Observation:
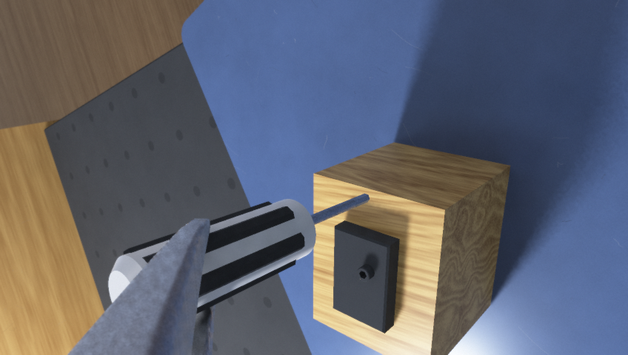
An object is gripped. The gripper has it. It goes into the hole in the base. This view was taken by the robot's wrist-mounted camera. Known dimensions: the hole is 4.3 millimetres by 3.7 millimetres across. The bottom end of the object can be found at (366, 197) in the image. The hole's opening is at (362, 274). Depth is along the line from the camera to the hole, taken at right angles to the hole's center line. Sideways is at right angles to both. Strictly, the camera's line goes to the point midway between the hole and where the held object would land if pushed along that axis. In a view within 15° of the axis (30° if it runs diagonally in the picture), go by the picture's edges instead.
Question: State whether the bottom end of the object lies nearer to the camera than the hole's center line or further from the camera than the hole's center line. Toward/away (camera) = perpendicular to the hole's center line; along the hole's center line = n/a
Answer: nearer

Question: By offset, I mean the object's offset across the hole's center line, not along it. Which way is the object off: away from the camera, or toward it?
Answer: toward

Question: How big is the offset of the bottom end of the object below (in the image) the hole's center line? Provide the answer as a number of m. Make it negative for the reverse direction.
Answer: -0.028

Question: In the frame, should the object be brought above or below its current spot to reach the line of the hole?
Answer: Below

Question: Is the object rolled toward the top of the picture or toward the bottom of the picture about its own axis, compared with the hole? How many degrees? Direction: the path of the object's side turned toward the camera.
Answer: Unclear from this view: somewhere between 13 degrees up and 28 degrees down. A closer look or another angle would help.

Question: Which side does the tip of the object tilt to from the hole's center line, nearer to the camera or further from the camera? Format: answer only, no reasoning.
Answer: further

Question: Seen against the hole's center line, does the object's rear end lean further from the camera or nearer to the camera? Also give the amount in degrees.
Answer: nearer, 2 degrees

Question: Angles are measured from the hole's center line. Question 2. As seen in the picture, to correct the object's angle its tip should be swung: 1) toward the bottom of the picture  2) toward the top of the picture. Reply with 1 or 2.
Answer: 2

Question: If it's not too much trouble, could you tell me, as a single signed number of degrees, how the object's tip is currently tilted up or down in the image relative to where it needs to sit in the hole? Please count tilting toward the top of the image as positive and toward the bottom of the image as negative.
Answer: -2°
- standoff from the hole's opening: 0.015 m
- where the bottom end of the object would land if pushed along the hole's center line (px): (385, 187)
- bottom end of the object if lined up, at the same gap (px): (344, 287)
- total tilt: 3 degrees
